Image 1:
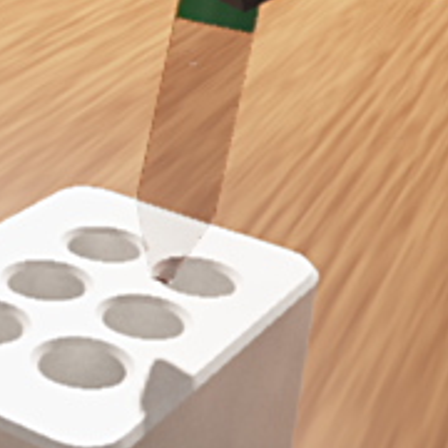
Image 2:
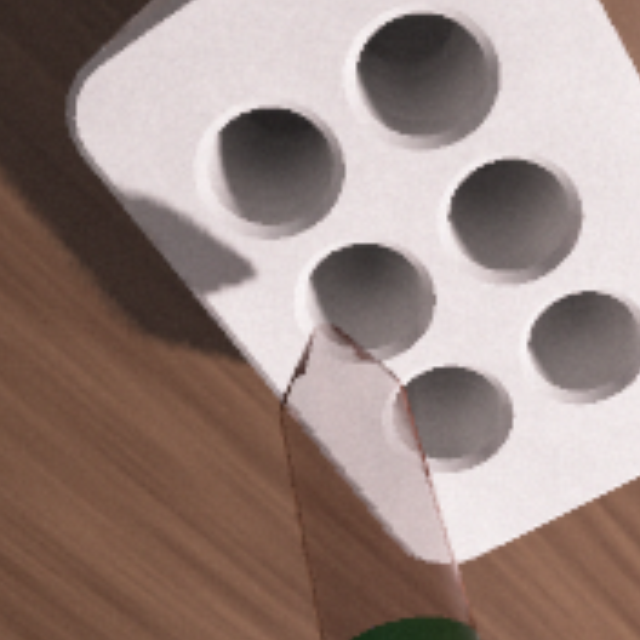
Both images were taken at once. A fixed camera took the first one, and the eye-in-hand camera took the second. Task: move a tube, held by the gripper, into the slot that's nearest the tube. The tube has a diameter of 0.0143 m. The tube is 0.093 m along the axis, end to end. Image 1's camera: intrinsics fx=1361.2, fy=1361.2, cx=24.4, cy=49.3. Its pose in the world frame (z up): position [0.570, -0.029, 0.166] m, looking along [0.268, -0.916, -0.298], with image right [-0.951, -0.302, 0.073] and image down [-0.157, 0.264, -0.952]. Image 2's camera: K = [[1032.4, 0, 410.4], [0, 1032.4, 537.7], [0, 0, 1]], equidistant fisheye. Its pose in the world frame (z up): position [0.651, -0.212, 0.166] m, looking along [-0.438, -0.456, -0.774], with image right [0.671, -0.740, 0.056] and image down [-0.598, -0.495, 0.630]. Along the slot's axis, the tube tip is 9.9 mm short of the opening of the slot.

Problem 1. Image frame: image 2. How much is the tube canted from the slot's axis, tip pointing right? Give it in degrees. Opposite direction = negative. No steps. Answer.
-9
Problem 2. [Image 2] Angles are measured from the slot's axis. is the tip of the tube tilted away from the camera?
no
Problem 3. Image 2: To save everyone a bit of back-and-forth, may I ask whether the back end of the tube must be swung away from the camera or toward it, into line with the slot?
Toward
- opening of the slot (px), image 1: [144, 316]
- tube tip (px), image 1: [159, 280]
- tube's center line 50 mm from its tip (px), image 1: [218, 5]
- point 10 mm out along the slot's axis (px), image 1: [149, 267]
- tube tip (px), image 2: [325, 334]
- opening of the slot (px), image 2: [364, 302]
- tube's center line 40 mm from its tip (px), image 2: [390, 605]
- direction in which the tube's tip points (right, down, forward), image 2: [-0.21, -0.77, 0.61]
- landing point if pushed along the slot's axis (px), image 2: [326, 298]
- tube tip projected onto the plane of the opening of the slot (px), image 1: [154, 329]
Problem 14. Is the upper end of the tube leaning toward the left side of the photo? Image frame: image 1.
No
